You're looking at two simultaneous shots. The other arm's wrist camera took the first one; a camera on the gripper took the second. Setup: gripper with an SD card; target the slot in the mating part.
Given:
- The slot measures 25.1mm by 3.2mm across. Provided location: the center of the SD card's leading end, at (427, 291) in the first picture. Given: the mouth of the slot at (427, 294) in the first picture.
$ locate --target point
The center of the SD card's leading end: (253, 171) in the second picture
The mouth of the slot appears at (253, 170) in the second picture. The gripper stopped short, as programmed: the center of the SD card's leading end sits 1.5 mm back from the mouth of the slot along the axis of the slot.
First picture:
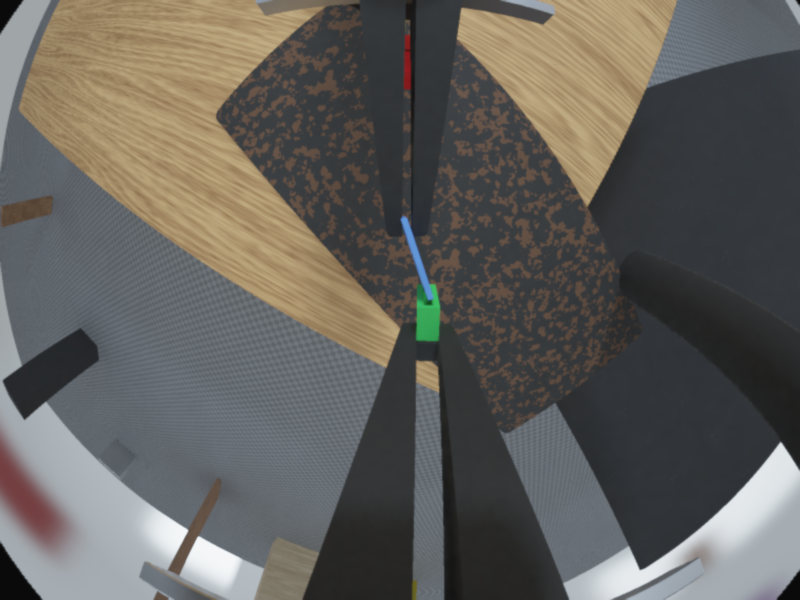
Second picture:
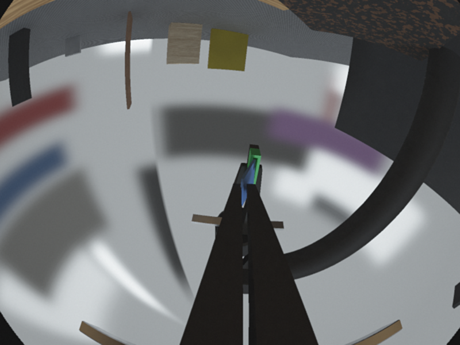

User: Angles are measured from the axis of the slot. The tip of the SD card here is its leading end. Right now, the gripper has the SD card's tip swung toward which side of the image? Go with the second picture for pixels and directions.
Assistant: Right
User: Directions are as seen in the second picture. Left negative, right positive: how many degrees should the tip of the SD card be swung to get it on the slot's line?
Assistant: -18°
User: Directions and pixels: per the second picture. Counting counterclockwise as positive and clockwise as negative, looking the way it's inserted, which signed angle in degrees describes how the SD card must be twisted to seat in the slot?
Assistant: -5°
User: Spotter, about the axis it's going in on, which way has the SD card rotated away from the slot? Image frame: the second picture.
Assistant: Counterclockwise
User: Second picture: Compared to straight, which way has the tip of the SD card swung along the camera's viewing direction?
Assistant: Away from the camera
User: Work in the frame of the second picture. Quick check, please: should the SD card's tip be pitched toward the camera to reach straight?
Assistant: Yes
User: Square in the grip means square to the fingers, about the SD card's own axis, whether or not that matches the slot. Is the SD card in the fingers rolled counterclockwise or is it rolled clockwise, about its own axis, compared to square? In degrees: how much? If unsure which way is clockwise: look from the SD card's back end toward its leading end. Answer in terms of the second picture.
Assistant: 0°
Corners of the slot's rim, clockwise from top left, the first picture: (422, 286), (429, 286), (432, 305), (424, 304)
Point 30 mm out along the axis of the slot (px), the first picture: (428, 222)
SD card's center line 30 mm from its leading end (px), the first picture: (404, 222)
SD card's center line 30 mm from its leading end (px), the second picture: (242, 191)
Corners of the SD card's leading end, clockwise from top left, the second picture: (253, 158), (255, 159), (253, 183), (251, 183)
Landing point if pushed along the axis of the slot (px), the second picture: (253, 170)
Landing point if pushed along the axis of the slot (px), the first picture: (427, 294)
